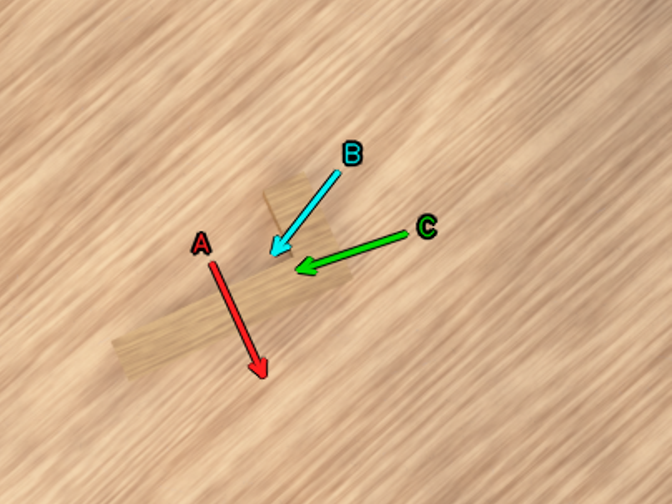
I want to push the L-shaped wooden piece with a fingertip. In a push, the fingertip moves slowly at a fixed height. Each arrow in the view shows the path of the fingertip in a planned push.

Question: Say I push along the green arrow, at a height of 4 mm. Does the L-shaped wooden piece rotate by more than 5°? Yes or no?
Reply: No
